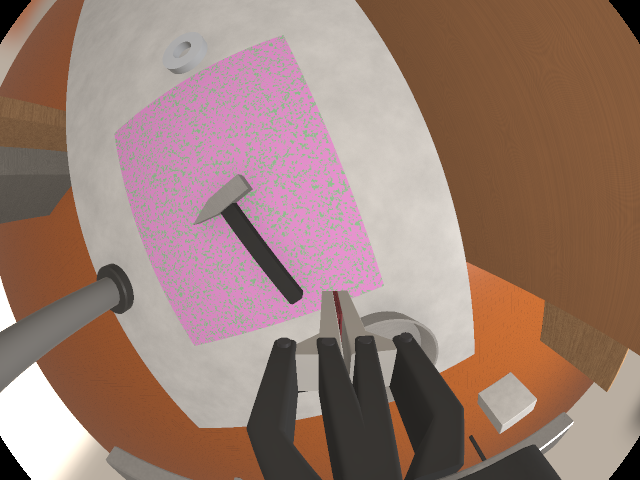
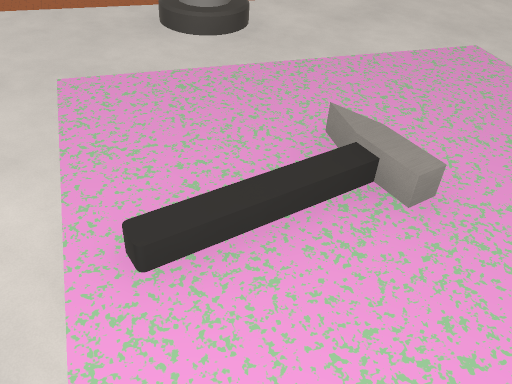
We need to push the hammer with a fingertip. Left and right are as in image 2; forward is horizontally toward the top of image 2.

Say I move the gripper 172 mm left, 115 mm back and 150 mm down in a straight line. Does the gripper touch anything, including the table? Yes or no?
No
